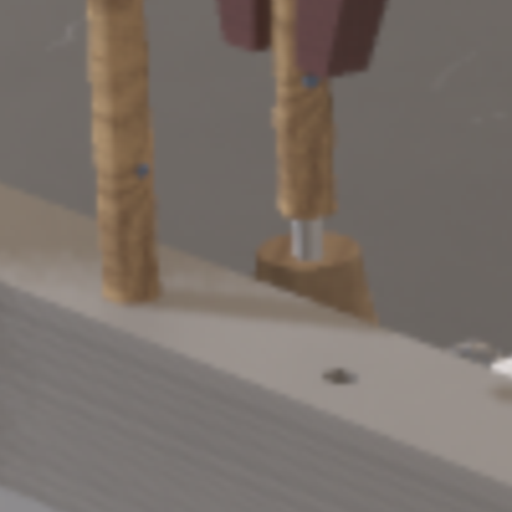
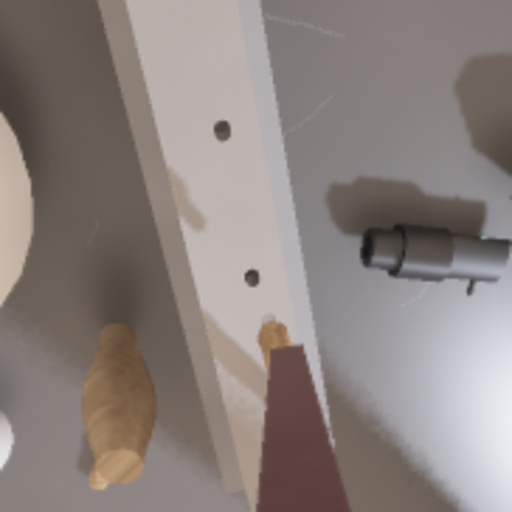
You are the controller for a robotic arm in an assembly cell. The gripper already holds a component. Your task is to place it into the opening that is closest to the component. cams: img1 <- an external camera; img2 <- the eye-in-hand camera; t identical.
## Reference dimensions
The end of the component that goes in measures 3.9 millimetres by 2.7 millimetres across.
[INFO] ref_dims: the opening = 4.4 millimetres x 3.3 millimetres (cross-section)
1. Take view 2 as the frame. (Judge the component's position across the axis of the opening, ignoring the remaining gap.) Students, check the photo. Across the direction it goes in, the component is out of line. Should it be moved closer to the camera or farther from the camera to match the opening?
Closer
